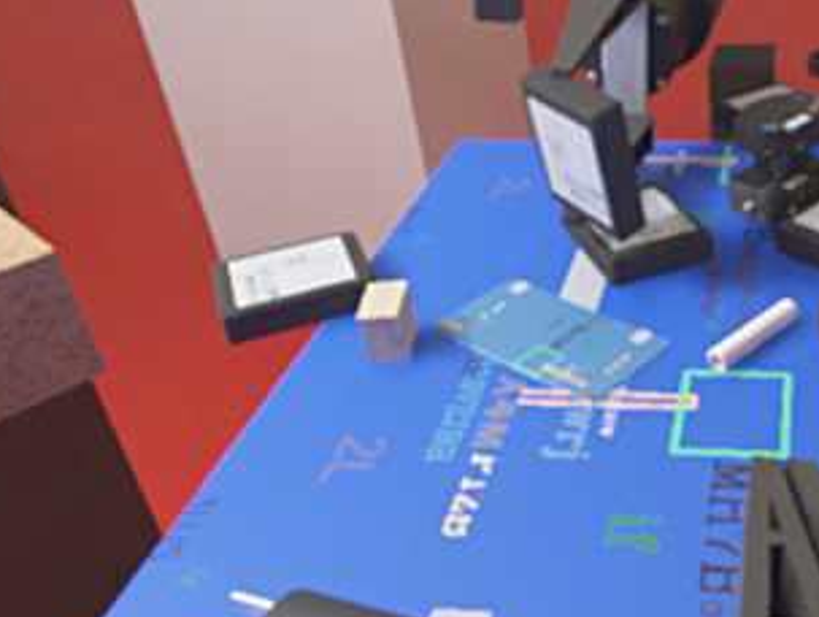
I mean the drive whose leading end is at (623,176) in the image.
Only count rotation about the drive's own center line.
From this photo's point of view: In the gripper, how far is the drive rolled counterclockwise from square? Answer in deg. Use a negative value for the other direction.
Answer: 12

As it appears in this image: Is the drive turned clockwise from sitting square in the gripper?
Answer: No

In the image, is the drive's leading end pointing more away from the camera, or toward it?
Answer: Toward
